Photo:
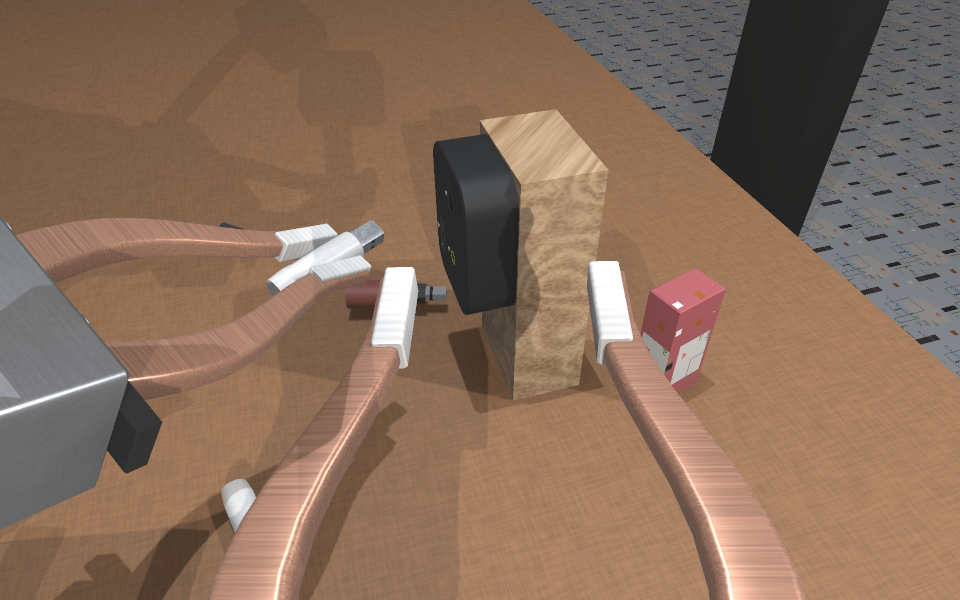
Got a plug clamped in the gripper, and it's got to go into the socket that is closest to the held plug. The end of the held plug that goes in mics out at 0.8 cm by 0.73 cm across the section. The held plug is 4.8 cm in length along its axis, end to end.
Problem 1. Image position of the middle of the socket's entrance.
[450, 201]
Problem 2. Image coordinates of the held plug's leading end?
[377, 231]
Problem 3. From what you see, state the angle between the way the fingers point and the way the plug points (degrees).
26°
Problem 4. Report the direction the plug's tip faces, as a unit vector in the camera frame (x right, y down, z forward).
[0.68, -0.52, 0.52]
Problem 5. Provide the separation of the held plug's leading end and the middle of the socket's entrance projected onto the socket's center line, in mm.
31.6 mm
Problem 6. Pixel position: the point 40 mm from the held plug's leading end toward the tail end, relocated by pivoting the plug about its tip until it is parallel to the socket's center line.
[273, 249]
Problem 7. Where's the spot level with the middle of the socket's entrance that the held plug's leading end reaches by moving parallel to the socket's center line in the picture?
[455, 217]
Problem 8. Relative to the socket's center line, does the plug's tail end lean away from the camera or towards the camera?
towards
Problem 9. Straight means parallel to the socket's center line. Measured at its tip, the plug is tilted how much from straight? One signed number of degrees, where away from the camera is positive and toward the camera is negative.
+25°
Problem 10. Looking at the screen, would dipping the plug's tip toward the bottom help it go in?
Yes
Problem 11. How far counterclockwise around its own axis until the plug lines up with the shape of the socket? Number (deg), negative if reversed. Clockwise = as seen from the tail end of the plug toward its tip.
18
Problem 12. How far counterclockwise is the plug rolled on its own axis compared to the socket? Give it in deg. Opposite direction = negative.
-18
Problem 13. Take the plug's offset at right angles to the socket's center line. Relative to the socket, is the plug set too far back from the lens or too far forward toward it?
Too far forward toward the lens, 5.4 mm.
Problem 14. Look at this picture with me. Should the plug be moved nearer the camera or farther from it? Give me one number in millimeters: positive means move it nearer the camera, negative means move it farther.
-5.4 mm
